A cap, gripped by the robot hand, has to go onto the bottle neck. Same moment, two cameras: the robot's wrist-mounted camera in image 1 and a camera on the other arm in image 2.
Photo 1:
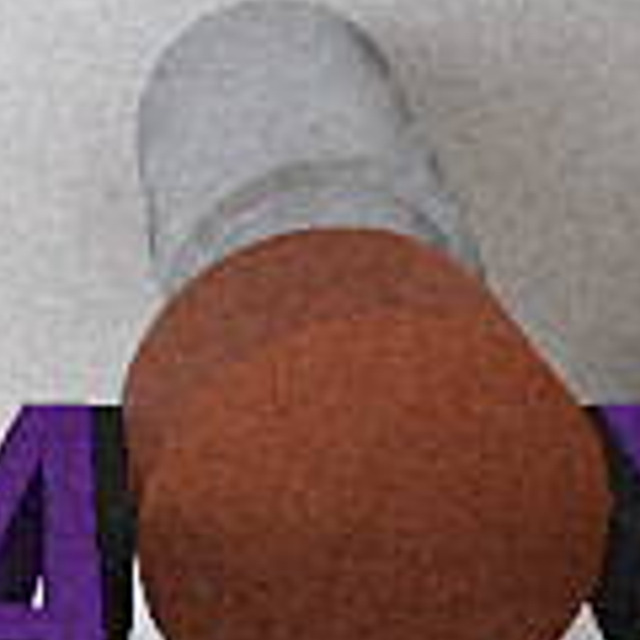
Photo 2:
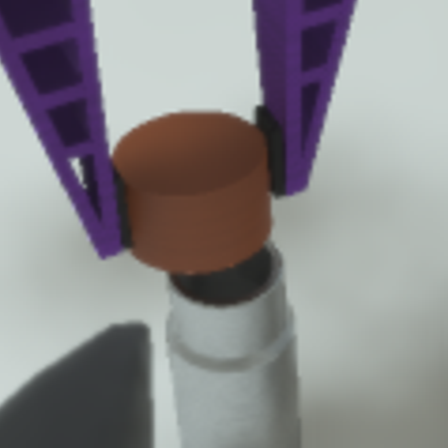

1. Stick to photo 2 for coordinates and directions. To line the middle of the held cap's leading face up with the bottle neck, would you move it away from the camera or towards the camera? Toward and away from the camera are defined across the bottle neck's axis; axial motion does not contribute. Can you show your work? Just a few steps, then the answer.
Photo 2: leading end at [197, 228], bottle neck at [224, 265]
Photo 1: leading end at [323, 425], bottle neck at [352, 408]
Let g be the gap along the axis, d the offset away from photo 2's camera, and s the offset to the right in photo 2
s ≈ -4.6 mm
In photo 2 it looks 7.6 mm out along the axis: 0.72 g + 0.7 d + 0.01 s = 7.6
In photo 1 it looks 0.6 mm out along the axis: 0.5 g - 0.67 d + 0.54 s = 0.6
Solving: g = 8.7 mm, d = 1.9 mm
So: Towards
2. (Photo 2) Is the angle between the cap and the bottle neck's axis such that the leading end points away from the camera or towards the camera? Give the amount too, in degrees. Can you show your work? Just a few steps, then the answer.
Leading end at [197, 228]
10 mm back along its center line: [192, 186]
If it were straight, that would be at [193, 190]
The difference has a component of 4.1 px away from the camera
At about 3.45 px/mm, that's 4.1 / 3.45 = 1.2 mm
Its rear end leans asin(1.2 / 10) = 7° that way, so its leading end points towards the camera
So: 7 degrees towards
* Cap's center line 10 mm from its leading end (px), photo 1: [349, 484]
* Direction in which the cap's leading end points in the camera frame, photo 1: [-0.03, -0.42, 0.91]
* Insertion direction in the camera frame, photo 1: [0.00, -0.53, 0.85]
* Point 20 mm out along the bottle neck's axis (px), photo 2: [217, 189]
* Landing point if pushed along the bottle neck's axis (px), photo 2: [201, 260]
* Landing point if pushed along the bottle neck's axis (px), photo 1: [307, 368]
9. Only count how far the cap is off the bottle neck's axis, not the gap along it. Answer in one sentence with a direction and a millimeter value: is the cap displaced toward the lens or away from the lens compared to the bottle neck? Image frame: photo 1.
It is displaced 4.4 mm toward the lens.
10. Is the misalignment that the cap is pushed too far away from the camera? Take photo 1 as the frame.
No
